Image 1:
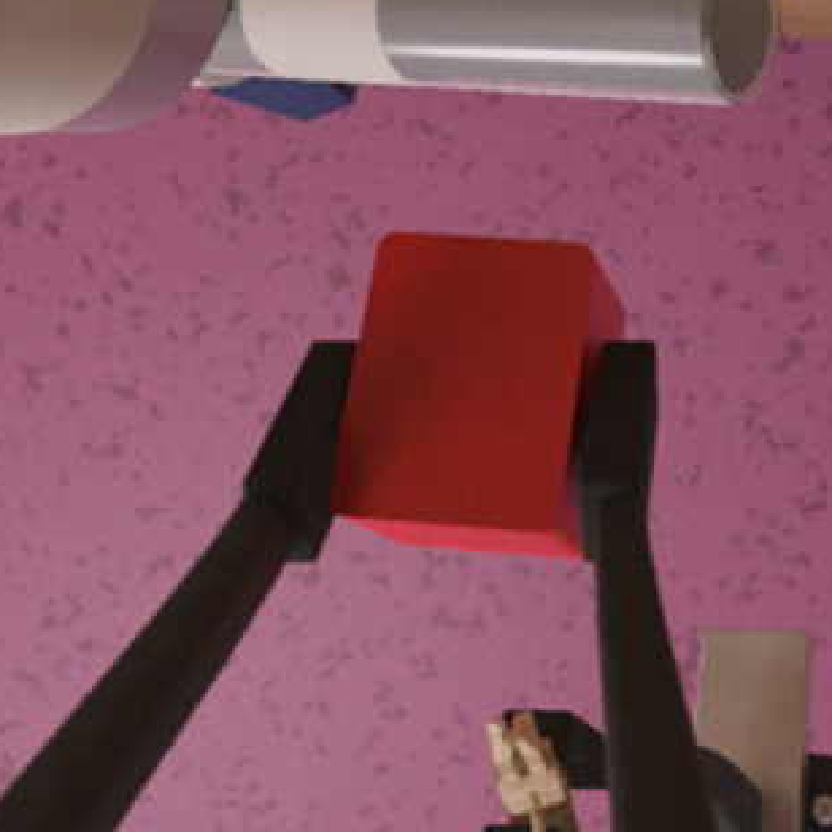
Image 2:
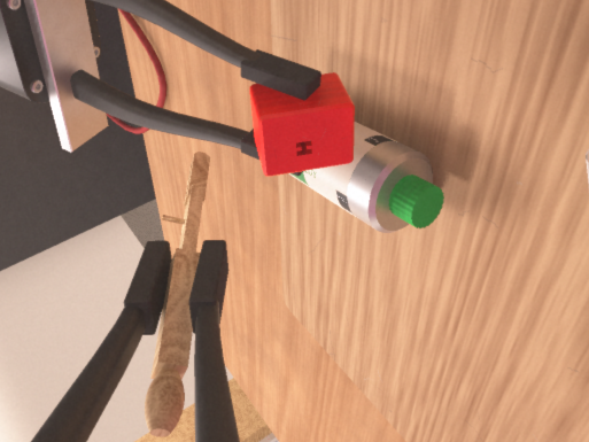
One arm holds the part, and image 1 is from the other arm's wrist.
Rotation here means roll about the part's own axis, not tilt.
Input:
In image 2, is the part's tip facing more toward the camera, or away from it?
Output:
Away
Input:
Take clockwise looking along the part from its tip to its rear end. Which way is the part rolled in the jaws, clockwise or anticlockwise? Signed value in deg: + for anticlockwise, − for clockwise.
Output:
21
